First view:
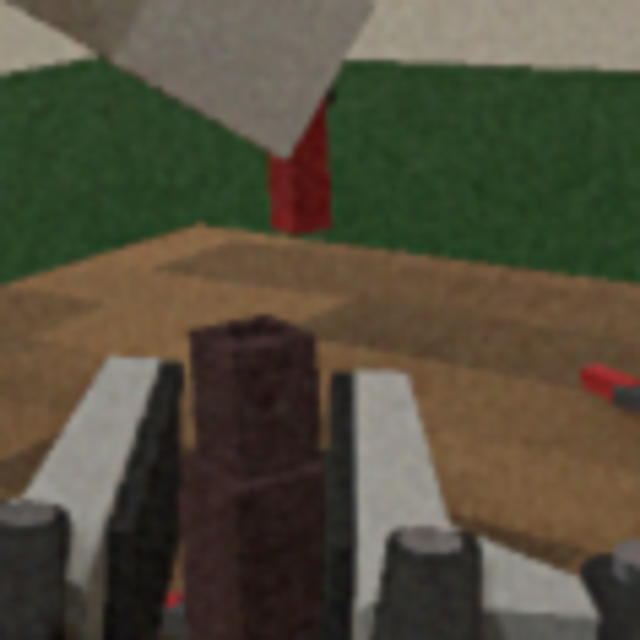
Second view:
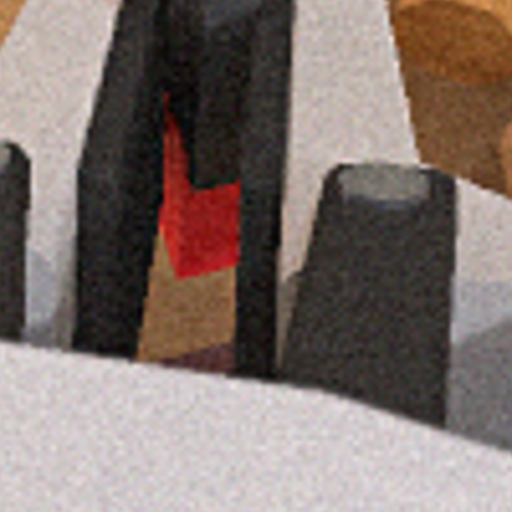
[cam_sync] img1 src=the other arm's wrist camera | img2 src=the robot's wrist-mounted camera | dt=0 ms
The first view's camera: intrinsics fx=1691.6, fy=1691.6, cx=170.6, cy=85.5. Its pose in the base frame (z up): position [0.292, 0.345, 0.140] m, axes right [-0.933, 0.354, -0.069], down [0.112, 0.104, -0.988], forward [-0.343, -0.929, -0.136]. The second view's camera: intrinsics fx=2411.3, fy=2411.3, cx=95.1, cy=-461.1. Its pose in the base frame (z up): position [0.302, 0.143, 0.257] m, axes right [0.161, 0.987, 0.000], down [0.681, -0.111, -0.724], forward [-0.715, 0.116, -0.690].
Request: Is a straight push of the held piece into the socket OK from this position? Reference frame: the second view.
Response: Not yet. Shift the held piece 3.6 mm to the right and 7.3 mm toward the viewer. Then push it straight in.
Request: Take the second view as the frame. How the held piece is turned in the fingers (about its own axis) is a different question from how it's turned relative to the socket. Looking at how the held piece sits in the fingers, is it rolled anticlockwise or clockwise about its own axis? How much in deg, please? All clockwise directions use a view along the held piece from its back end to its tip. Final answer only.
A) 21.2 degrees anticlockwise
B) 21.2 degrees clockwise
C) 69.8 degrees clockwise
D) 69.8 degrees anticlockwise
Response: A
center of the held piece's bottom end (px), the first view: (302, 228)
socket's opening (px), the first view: (251, 330)
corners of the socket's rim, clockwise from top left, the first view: (217, 329), (260, 320), (285, 331), (241, 340)
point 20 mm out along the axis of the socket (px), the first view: (240, 162)
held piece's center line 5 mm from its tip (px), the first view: (299, 187)
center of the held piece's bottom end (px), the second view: (201, 243)
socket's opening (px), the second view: (237, 408)
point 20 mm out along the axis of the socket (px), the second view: (249, 272)
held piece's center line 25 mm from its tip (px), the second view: (212, 50)
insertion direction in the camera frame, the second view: [0.00, 0.72, 0.69]
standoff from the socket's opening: 10.8 mm
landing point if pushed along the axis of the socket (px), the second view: (196, 315)
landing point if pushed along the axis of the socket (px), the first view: (307, 316)
